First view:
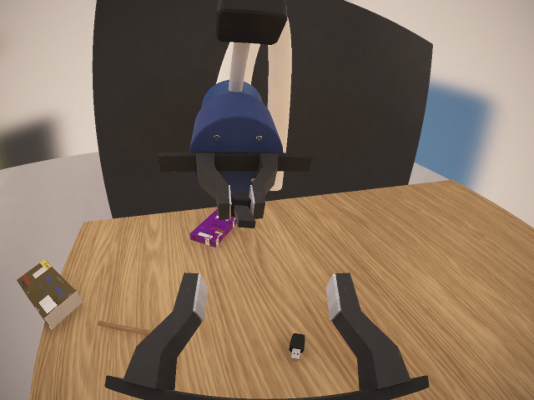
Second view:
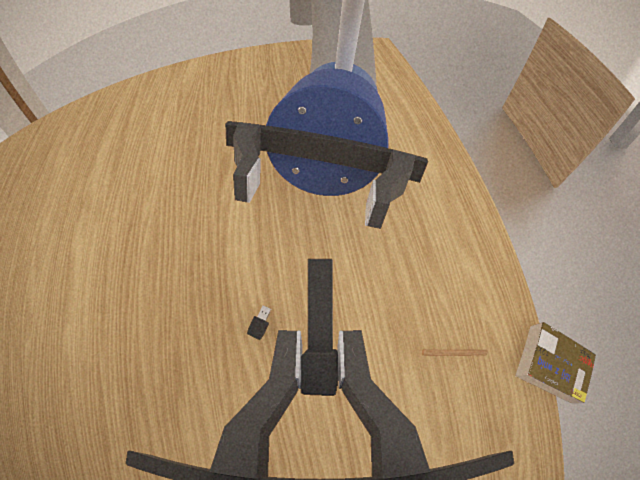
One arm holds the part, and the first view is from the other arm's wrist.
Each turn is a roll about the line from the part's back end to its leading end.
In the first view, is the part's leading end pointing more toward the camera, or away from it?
toward
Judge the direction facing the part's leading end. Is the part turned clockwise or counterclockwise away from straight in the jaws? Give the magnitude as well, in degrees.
7° clockwise
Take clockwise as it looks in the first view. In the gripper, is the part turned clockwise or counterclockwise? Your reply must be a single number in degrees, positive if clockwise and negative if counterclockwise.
7
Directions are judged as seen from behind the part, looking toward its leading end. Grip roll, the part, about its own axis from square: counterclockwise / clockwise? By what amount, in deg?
7° counterclockwise
